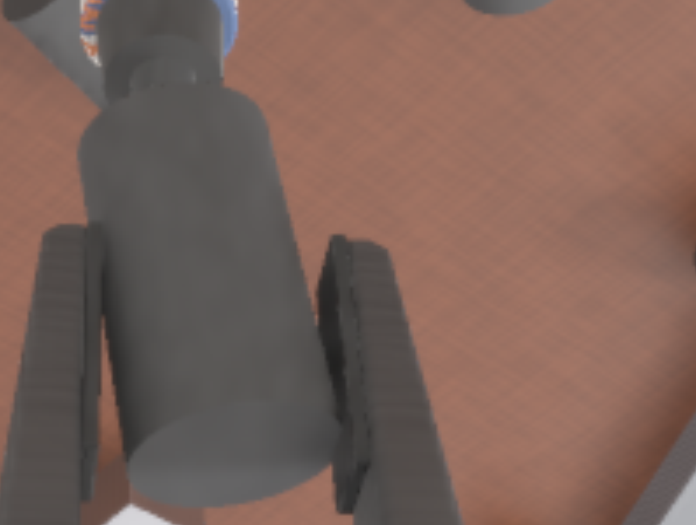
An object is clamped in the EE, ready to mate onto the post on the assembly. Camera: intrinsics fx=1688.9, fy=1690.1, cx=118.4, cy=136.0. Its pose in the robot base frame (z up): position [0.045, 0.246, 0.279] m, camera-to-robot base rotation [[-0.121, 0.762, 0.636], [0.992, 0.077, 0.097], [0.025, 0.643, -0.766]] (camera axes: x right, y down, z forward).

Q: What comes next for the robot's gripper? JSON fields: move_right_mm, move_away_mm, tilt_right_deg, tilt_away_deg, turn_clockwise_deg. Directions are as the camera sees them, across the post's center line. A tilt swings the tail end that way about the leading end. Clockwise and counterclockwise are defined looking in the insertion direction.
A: {"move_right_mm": -0.5, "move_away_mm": 2.4, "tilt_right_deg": -6, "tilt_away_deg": -12, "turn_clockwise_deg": 0}

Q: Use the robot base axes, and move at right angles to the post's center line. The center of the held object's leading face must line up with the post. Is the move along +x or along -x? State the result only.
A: +x

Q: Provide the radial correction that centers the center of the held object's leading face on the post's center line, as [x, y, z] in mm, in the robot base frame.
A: [2.5, 0.0, 0.0]

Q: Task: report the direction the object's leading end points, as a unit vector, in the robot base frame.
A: [-0.19, -0.14, -0.97]

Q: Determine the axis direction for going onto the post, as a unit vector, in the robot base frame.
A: [0.00, 0.00, -1.00]
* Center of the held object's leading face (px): (172, 142)
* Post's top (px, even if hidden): (165, 121)
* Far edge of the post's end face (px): (167, 137)
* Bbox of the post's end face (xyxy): [145, 105, 186, 137]
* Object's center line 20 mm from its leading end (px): (207, 317)
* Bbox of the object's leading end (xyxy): [77, 79, 266, 199]
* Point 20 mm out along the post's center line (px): (176, 261)
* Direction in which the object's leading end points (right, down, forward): [-0.14, -0.78, 0.61]
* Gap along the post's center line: 6.1 mm
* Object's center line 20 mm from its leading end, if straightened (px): (183, 290)
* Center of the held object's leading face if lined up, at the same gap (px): (168, 161)
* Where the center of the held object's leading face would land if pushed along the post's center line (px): (169, 102)
